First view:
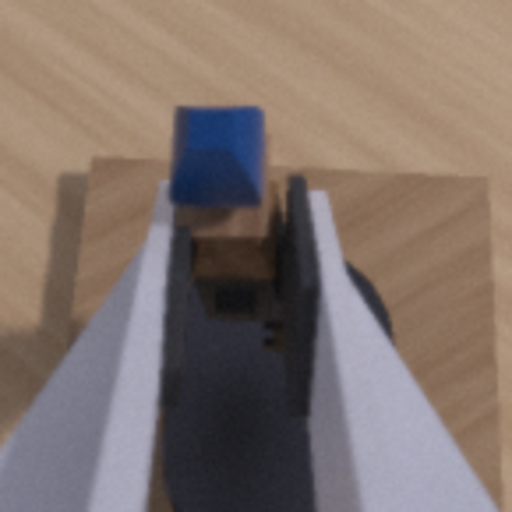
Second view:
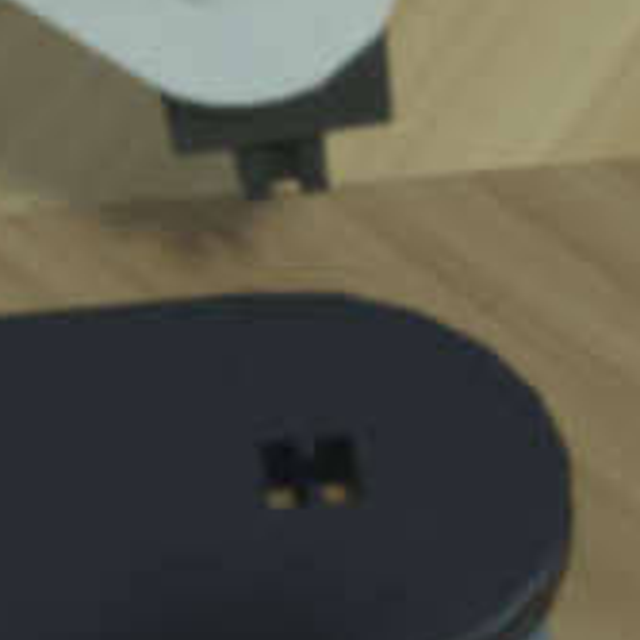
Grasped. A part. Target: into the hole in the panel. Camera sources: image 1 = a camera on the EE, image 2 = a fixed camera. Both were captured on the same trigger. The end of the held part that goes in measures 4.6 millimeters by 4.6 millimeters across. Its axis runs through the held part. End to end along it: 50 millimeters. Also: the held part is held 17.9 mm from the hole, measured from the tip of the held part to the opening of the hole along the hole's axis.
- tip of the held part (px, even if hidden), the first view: (250,290)
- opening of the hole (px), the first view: (281,334)
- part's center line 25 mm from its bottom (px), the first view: (232,220)
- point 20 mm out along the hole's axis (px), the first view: (286,277)
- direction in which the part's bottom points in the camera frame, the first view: [0.10, 0.47, 0.88]
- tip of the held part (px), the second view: (281,174)
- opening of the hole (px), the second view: (311,470)
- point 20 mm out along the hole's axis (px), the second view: (317,197)
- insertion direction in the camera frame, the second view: [-0.02, 0.71, 0.70]
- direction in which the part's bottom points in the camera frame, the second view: [0.08, 0.76, 0.64]
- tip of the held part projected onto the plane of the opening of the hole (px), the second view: (278,416)
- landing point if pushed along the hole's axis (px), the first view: (248,340)
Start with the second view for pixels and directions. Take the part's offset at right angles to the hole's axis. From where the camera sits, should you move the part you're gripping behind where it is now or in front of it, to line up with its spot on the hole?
In front
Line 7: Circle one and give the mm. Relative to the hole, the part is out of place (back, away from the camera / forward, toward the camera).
Back, away from the camera, 4.4 mm
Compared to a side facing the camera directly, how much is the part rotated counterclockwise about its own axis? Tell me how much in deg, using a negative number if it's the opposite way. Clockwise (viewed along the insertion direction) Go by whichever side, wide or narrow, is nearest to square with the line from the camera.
5
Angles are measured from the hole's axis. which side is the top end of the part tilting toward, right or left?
left
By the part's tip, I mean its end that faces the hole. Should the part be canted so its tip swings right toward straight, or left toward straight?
Left
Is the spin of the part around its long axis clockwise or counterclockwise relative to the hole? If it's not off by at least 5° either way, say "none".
none
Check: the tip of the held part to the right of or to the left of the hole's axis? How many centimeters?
0.19 cm left
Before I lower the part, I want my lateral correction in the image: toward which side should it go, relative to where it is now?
The right.
